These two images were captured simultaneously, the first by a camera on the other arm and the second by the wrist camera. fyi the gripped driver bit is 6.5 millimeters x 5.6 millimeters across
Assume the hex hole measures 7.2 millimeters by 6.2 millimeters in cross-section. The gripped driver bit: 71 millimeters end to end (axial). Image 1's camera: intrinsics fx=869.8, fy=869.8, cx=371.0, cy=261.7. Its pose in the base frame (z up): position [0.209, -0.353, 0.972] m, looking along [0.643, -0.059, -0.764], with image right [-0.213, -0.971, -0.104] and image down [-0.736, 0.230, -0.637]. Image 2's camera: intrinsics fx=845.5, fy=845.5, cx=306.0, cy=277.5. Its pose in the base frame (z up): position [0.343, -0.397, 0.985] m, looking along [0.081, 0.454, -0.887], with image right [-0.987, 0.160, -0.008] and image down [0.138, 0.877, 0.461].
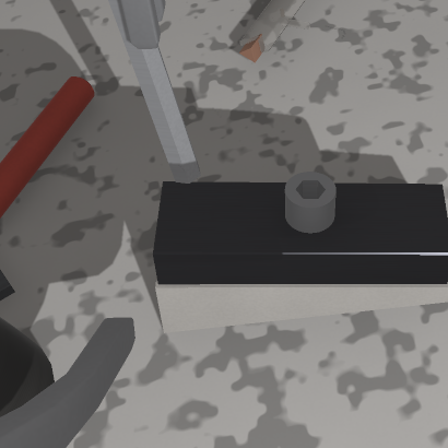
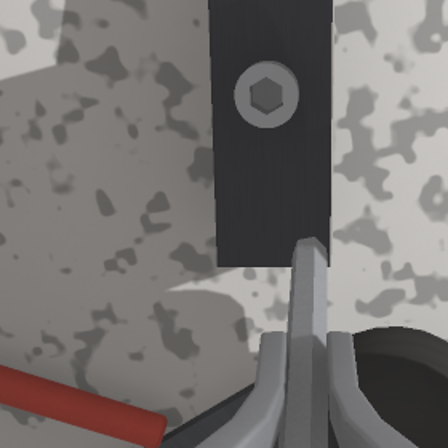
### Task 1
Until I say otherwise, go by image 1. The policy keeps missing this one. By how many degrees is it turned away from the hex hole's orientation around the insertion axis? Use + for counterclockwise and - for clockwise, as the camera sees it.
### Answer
-17°
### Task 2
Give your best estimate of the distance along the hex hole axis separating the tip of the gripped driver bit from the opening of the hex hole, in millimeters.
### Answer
12.4
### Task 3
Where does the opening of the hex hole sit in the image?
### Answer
[310, 189]
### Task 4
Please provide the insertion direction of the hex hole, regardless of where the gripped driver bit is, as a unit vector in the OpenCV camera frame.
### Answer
[-0.07, 0.65, 0.76]
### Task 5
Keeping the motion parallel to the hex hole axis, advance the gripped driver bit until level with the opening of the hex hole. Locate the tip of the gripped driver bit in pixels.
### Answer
[192, 214]
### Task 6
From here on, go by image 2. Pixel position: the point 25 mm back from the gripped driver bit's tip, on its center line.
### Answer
[307, 316]
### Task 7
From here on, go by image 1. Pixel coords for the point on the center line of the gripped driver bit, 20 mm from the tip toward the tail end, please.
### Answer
[162, 103]
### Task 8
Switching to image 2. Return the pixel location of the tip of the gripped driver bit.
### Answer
[309, 250]
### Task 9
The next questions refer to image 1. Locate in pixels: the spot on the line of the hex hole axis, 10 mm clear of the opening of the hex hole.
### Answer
[311, 158]
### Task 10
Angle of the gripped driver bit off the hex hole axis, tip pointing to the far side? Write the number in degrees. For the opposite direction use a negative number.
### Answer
-1
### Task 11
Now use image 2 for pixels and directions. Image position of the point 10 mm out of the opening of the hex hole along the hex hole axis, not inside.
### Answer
[263, 101]
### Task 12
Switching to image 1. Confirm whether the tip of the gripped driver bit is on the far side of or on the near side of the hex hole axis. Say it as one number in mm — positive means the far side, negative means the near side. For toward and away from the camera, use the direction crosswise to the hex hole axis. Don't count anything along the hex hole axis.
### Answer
-6.6
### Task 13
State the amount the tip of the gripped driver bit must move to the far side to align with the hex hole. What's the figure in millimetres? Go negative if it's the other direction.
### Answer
6.6
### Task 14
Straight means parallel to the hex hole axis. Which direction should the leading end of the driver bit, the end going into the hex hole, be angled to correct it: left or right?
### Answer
left
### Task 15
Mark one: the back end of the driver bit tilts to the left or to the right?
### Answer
left
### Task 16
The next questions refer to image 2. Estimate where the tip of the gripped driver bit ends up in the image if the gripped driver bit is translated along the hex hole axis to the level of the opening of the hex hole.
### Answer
[309, 234]
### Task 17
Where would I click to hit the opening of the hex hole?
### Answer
[266, 96]
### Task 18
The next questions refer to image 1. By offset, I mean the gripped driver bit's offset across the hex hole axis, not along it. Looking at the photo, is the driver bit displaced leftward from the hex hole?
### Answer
Yes
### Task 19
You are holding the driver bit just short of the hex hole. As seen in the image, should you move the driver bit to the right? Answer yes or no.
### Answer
Yes
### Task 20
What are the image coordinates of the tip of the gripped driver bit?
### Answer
[187, 175]
